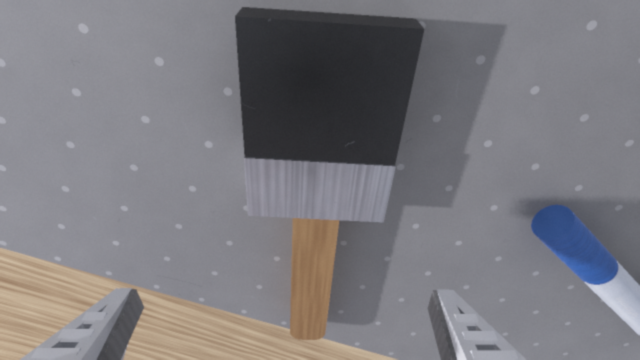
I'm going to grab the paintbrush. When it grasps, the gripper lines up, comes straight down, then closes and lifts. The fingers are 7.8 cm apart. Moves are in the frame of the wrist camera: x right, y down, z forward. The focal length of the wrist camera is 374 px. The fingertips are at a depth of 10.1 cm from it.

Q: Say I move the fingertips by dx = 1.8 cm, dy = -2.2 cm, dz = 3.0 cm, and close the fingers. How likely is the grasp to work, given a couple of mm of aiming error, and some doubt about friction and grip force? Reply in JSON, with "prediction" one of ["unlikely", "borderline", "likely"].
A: {"prediction": "unlikely"}

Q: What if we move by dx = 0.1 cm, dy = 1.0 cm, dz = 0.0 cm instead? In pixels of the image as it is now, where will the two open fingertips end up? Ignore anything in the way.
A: [143, 335] and [432, 337]

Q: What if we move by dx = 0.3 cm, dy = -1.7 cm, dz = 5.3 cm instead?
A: [208, 215] and [398, 216]
